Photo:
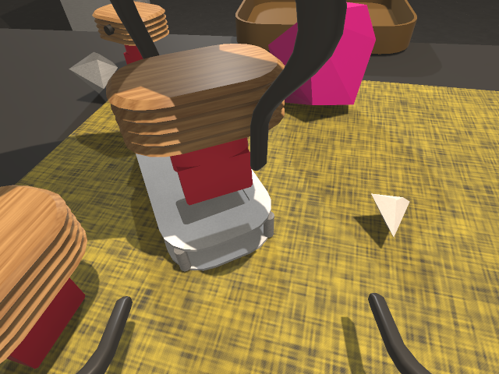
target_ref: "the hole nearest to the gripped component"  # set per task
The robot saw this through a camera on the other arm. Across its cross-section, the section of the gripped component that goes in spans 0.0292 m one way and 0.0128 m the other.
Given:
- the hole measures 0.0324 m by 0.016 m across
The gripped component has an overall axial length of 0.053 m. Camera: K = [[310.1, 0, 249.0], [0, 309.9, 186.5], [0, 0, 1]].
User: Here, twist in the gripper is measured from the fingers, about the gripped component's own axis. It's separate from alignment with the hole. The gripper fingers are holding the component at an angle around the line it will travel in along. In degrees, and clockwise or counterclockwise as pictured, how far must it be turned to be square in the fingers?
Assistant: 28 degrees, counterclockwise

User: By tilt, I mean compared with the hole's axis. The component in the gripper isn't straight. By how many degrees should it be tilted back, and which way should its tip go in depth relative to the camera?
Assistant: 5°, tip away from the camera

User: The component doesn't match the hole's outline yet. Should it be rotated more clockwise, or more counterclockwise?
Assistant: It should be rotated more counterclockwise.

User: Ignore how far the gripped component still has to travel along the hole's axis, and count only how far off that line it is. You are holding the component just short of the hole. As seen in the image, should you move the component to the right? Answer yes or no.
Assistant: No

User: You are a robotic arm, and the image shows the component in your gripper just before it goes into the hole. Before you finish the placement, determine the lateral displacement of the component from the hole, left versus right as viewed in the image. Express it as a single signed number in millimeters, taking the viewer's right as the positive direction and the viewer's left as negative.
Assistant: +3 mm

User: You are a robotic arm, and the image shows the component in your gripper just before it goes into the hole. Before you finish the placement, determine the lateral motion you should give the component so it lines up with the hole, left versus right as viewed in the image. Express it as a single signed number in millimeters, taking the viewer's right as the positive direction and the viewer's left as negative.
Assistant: -3 mm

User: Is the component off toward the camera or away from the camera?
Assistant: toward the camera
